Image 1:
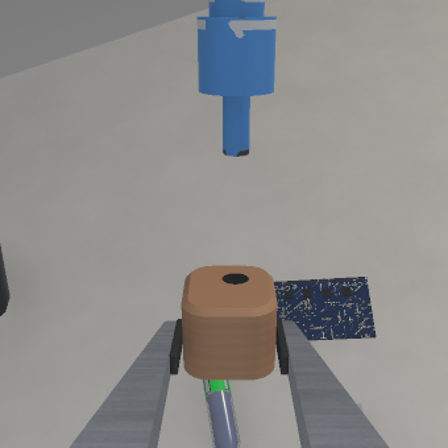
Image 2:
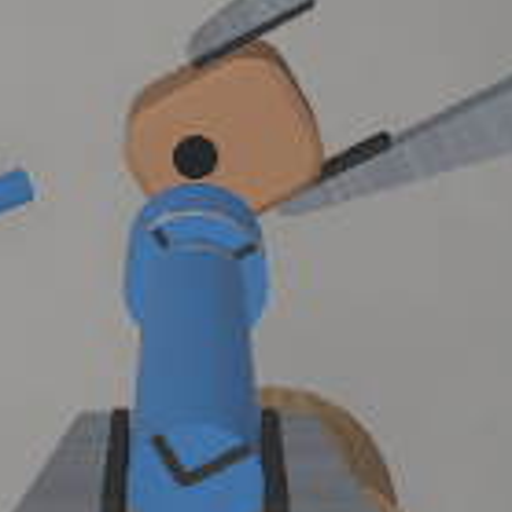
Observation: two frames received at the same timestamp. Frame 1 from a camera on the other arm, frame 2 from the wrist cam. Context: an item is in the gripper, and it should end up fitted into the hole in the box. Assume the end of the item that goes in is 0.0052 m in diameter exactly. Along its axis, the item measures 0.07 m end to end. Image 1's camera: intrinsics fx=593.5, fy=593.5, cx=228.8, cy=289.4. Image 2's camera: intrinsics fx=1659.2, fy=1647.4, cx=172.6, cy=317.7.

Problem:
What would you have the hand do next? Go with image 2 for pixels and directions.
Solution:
It's lined up and straight, so guide it straight in.
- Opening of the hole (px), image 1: [235, 278]
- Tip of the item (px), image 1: [236, 153]
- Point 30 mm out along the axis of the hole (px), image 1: [236, 137]
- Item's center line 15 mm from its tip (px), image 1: [236, 72]
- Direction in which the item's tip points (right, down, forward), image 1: [0.00, 0.90, 0.43]
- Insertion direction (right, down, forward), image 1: [0.00, 0.90, 0.43]
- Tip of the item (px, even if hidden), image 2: [195, 216]
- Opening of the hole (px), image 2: [195, 157]
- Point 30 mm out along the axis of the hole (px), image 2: [195, 224]
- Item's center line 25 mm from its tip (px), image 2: [195, 287]
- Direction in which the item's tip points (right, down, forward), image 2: [0.01, -0.34, 0.94]
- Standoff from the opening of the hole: 2.69 cm
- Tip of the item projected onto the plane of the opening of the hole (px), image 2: [195, 157]
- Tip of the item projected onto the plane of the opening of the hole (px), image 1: [235, 278]
